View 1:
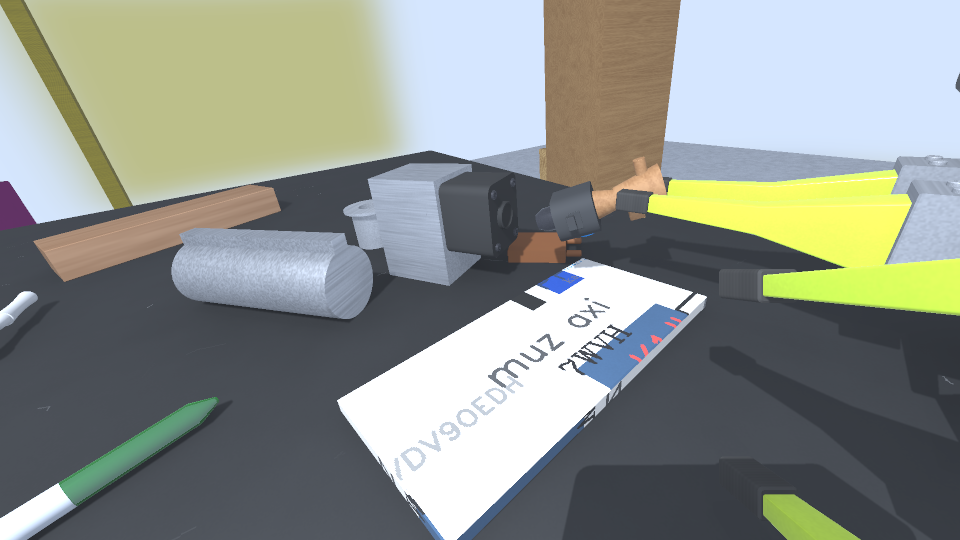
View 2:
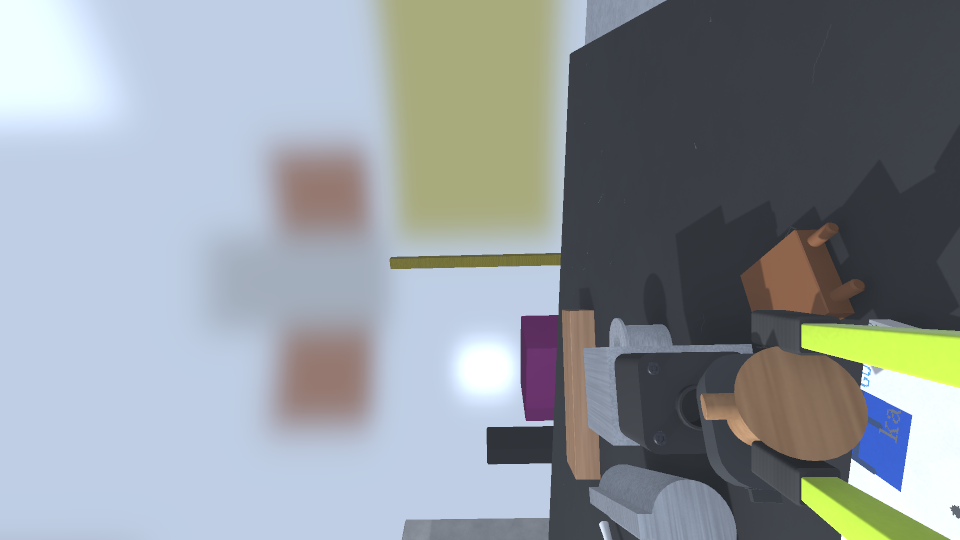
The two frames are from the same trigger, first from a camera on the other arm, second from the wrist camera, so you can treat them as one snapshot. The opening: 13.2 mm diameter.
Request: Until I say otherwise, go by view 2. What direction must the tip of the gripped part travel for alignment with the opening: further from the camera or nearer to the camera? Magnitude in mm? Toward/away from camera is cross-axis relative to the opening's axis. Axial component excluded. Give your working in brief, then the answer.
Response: View 2: leading end at (734, 428), opening at (700, 407)
View 1: leading end at (537, 222), opening at (507, 215)
Let g be the gap along the axis, d the offset away from view 2's camera, and s the offset downward in view 2
s ≈ 3.4 mm
In view 2 it looks 10.0 mm out along the axis: 0.43 g + 0.9 d - 0.02 s = 10.0
In view 1 it looks 16.1 mm out along the axis: 0.91 g + 0.03 d - 0.41 s = 16.1
Solving: g = 19.2 mm, d = 2.0 mm
Final answer: 2.0 mm nearer

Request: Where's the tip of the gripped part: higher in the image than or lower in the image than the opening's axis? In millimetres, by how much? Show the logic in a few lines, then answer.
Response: Leading end at (734, 428), opening at (700, 407)
Gap along the axis ≈ 19.2 mm
Pushed straight in, it lands at (704, 418)
Its miss has a component of 9.9 px toward the bottom of the picture
Scale that way ≈ 2.88 px/mm
Offset = 9.9 / 2.88 = 3.4 mm
Final answer: 3.4 mm lower

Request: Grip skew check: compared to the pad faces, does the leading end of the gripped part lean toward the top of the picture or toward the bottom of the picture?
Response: Down

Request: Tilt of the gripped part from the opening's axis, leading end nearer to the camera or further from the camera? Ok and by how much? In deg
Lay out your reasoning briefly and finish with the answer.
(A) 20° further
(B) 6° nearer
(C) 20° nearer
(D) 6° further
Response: Leading end at (734, 428)
50 mm back along its center line: (781, 407)
If it were straight, that would be at (878, 471)
The difference has a component of 89.9 px nearer to the camera
At about 5.22 px/mm, that's 89.9 / 5.22 = 17.2 mm
Its rear end leans asin(17.2 / 50) = 20° that way, so its leading end points further from the camera
Final answer: A
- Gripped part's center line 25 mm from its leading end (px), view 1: (585, 208)
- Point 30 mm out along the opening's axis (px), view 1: (560, 219)
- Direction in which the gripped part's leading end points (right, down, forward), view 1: [-0.90, 0.23, 0.38]
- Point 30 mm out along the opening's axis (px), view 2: (751, 420)
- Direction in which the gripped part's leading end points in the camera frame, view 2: [0.31, 0.40, 0.86]
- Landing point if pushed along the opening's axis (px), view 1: (504, 219)

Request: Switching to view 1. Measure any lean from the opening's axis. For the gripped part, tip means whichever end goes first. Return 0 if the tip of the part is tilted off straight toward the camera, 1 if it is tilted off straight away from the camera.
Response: 0

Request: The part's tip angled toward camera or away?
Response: toward
